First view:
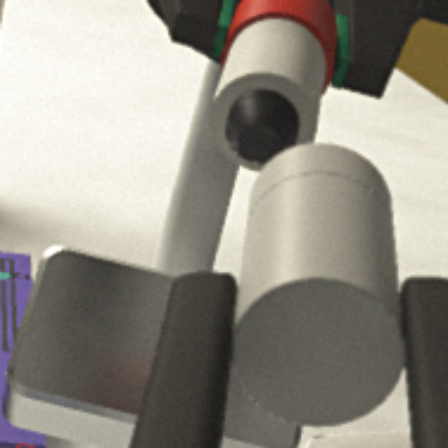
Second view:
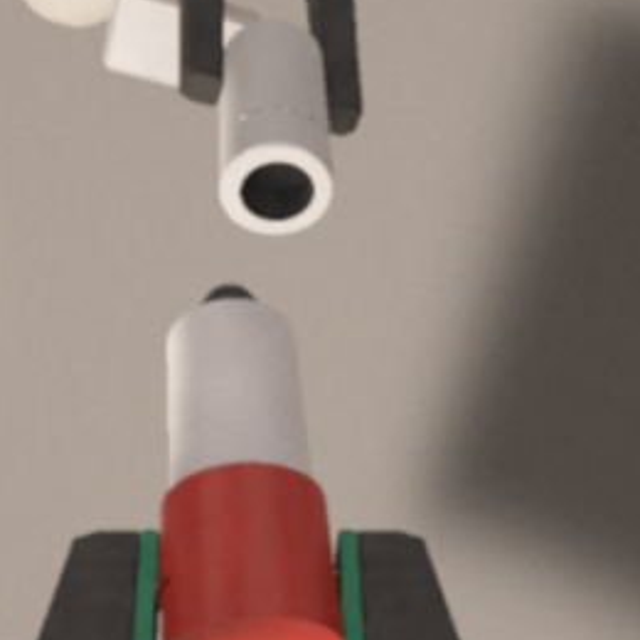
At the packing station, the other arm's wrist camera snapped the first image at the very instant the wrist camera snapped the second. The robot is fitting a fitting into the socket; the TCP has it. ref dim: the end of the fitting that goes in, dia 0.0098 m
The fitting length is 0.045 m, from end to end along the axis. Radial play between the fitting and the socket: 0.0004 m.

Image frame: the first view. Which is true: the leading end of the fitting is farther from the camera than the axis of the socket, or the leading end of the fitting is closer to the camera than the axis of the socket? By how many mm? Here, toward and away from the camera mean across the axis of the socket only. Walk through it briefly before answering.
Tip at (258, 142), socket at (320, 206)
Gap along the axis ≈ 27.3 mm
Pushed straight in, it lands at (247, 242)
Its miss has a component of 40.2 px farther from the camera
Scale that way ≈ 8.0 px/mm
Offset = 40.2 / 8.0 = 5.0 mm
Answer: 5.0 mm farther
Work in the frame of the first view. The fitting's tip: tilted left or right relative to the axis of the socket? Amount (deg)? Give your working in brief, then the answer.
Tip at (258, 142)
30 mm back along its center line: (277, 63)
If it were straight, that would be at (268, 61)
The difference has a component of 9.1 px right
At about 6.67 px/mm, that's 9.1 / 6.67 = 1.4 mm
Its rear end leans asin(1.4 / 30) = 3° that way, so its tip points left
Answer: 3° left
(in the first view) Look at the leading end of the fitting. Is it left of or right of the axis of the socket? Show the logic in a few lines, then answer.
Tip at (258, 142), socket at (320, 206)
Gap along the axis ≈ 27.3 mm
Pushed straight in, it lands at (247, 242)
Its miss has a component of 70.7 px left
Scale that way ≈ 8.95 px/mm
Offset = 70.7 / 8.95 = 7.9 mm
Answer: left
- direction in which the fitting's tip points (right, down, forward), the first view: [-0.07, 0.34, -0.94]
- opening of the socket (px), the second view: (277, 192)
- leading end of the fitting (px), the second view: (229, 300)
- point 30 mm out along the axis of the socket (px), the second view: (284, 355)
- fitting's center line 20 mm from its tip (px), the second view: (238, 436)
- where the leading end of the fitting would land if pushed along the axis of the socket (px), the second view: (228, 153)
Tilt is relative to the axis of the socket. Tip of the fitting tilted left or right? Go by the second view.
Left
